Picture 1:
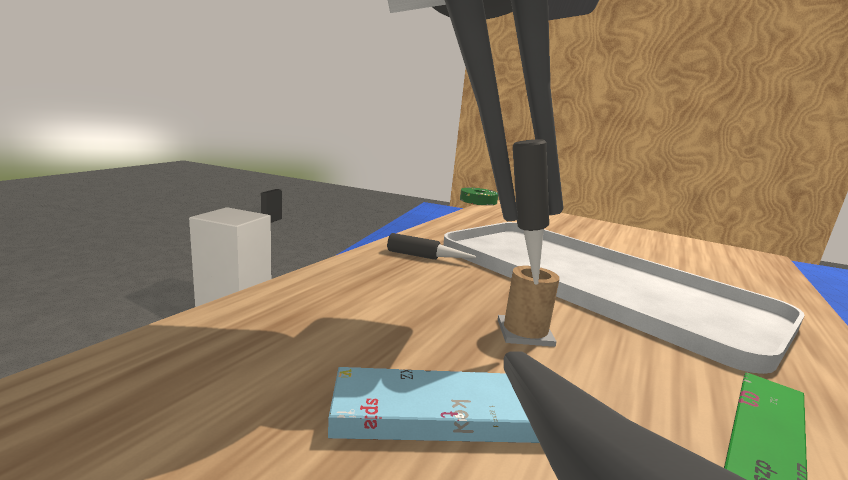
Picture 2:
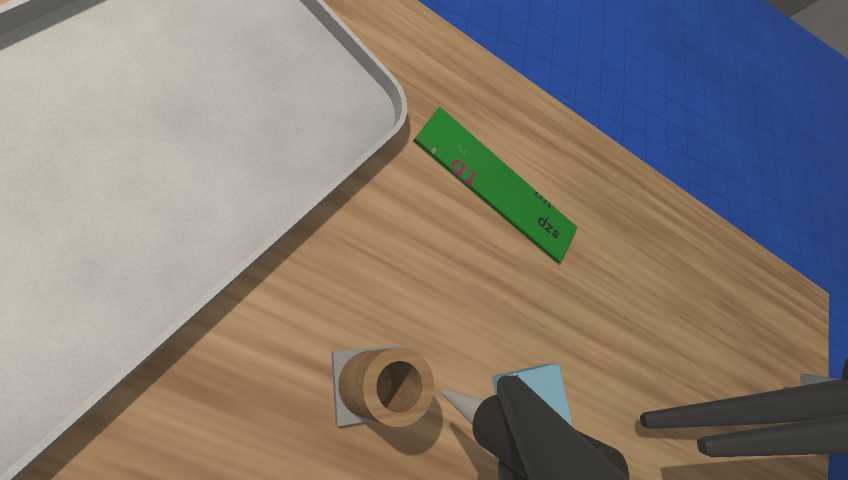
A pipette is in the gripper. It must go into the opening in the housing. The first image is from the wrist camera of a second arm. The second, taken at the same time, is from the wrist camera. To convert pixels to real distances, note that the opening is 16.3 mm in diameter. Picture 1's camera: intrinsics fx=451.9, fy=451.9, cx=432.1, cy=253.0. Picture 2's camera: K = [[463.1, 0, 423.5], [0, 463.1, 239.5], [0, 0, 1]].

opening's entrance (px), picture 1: (536,273)
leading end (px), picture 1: (536,283)
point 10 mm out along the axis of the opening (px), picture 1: (539,256)
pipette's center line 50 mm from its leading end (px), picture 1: (531,186)
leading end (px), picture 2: (444,391)
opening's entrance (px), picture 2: (399,386)
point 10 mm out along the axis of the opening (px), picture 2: (411,387)
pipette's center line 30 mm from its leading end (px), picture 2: (493,420)
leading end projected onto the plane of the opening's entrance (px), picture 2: (443,391)
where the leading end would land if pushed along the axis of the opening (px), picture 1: (536,284)

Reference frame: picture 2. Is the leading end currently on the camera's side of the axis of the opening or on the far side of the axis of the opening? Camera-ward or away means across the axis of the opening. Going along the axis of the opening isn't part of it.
far side

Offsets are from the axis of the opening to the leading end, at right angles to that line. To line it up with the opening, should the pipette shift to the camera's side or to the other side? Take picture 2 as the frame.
the camera's side

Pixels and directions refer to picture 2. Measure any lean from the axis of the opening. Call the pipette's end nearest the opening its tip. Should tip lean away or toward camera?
away

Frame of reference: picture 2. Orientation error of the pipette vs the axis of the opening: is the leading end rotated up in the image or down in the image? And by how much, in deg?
up, 12°

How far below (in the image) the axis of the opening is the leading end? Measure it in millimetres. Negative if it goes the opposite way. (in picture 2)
0.4
